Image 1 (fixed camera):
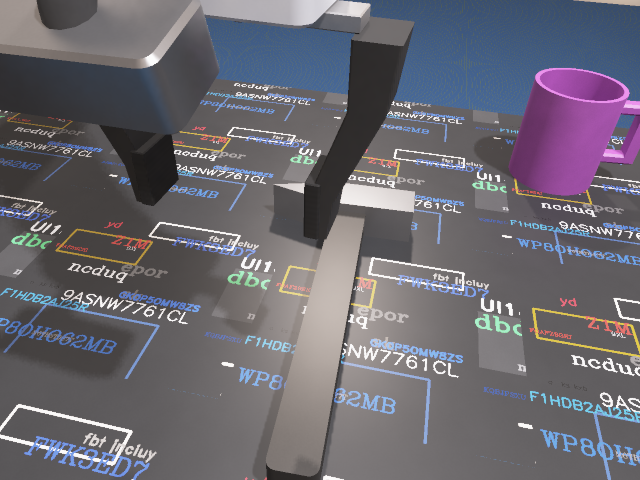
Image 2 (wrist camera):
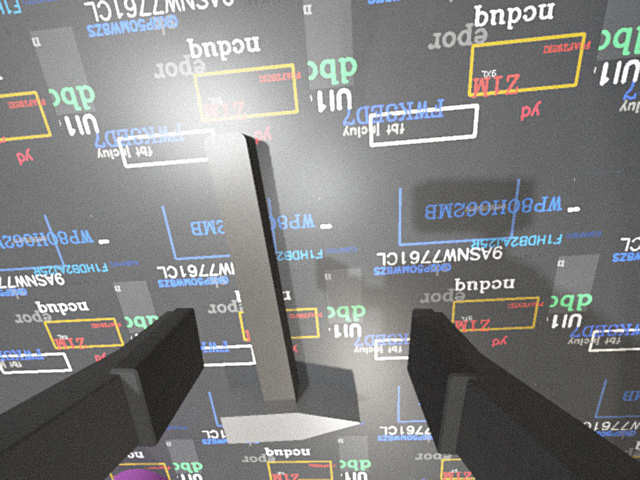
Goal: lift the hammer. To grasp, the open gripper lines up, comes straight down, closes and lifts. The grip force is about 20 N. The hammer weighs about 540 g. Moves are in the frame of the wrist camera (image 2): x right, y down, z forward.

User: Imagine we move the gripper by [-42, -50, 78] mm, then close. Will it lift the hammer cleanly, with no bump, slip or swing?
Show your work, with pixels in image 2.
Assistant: Open fingertips: [190, 215] and [300, 214]
Their height above the table: 14 mm
Way in: clear.
The fingers overlap it by 7 mm from their tips.
Width at the pads: 26 mm
Once gripped, the pads press on it about 5° from head-on.
Weight: about 540 g
Center of mass: [278, 399], 152 mm horizontally from the middle of where it's gripped
That's more twist than the pads can resist.
Answer: No.
